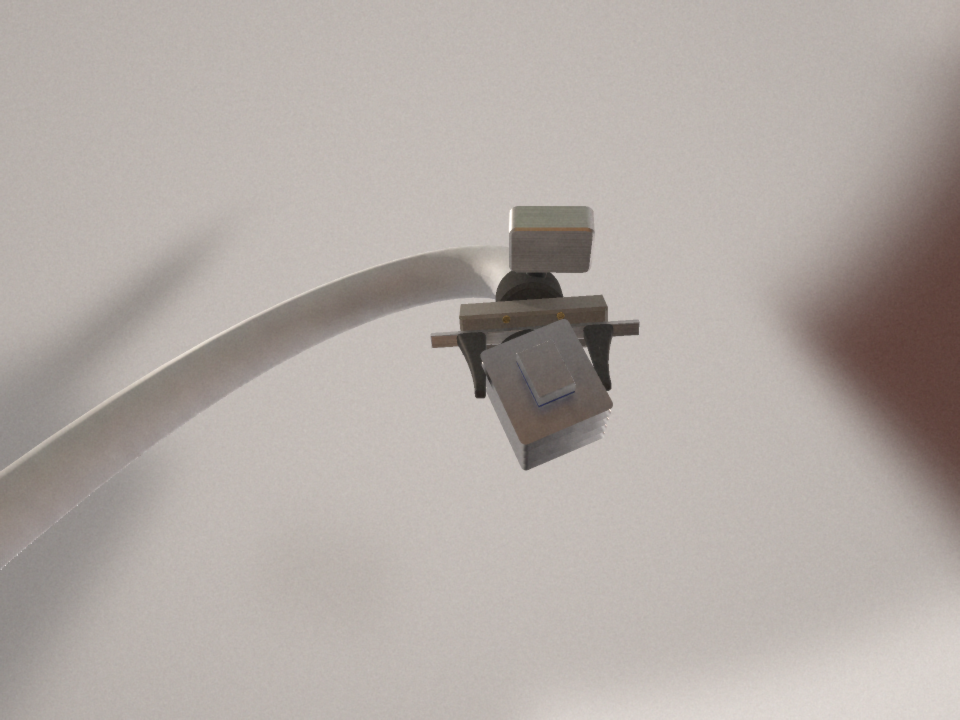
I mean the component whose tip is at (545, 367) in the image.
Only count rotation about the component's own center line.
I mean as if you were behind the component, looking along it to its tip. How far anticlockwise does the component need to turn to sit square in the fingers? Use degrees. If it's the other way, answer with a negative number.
20.5
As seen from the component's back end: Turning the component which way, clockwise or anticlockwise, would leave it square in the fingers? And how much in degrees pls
20.5° anticlockwise
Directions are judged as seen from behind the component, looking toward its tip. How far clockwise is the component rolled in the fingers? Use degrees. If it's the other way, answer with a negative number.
20.5
